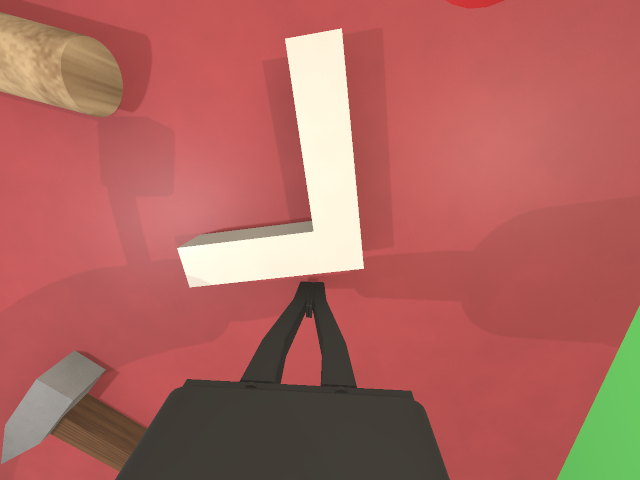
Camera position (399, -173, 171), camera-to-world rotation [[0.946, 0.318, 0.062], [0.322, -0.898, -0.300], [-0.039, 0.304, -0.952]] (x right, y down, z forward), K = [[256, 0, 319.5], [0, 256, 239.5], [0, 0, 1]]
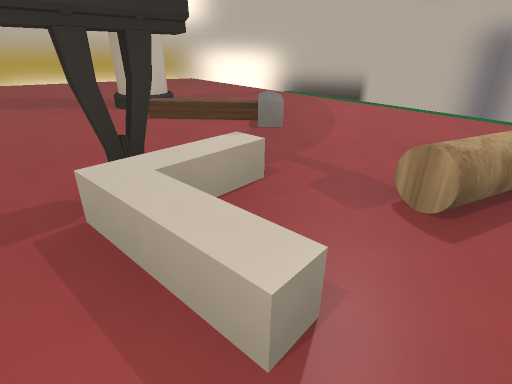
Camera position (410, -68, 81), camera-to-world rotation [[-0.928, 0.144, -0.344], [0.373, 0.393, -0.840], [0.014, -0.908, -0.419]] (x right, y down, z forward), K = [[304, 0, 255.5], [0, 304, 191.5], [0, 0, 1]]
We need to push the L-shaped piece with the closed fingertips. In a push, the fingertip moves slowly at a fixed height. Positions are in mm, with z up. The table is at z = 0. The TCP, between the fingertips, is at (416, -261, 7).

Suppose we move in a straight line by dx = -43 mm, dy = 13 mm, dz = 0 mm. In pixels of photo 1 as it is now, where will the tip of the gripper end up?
(258, 252)

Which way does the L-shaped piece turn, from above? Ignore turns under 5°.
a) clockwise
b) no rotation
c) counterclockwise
a
